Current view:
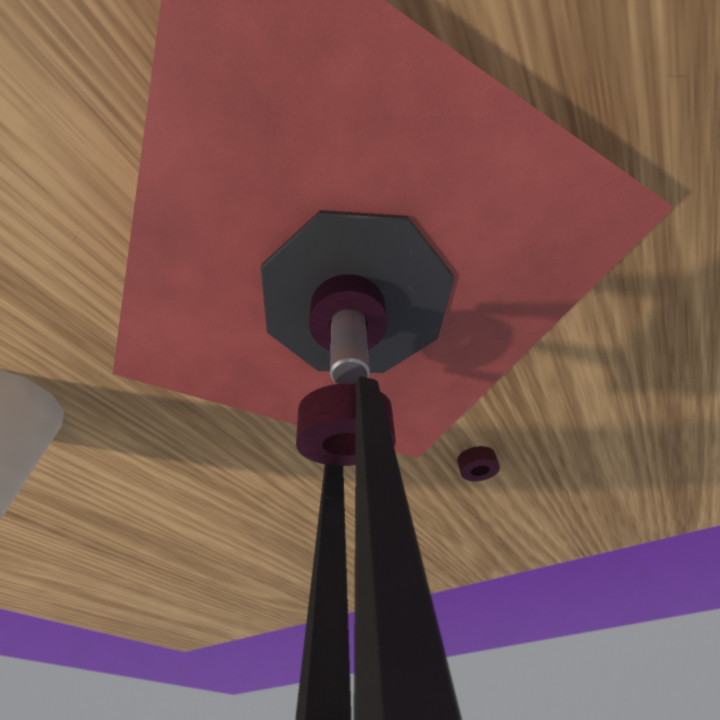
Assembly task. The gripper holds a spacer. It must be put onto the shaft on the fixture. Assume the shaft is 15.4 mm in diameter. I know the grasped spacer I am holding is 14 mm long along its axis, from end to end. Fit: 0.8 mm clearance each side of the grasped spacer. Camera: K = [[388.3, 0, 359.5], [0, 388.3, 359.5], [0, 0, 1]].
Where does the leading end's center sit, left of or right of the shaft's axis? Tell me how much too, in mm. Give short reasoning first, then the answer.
Leading end at (345, 410), shaft at (349, 374)
Gap along the axis ≈ 11.1 mm
Pushed straight on, it lands at (344, 389)
Its miss has a component of 5.3 px left
Scale that way ≈ 2.55 px/mm
Offset = 5.3 / 2.55 = 2.1 mm
So: left, 2.1 mm
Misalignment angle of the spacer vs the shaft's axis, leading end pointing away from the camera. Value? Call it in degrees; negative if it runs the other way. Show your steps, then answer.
If it were straight, the spacer would be seen about 49° from end-on
It's seen about 58° from end-on
Its tail end leans 58 - 49 = 9° away from the camera, so its leading end points towards the camera
So: -9
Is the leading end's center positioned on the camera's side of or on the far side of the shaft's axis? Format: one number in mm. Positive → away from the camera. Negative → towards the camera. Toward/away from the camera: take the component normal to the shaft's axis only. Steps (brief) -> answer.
Leading end at (345, 410), shaft at (349, 374)
Gap along the axis ≈ 11.1 mm
Pushed straight on, it lands at (344, 389)
Its miss has a component of 14.3 px away from the camera
Scale that way ≈ 1.8 px/mm
Offset = 14.3 / 1.8 = 7.9 mm
So: 7.9
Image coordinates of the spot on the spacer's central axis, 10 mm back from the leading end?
(345, 434)
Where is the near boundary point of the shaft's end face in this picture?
(349, 361)
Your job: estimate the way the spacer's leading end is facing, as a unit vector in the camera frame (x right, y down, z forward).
[-0.05, -0.77, 0.64]
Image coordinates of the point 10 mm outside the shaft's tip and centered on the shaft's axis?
(350, 393)
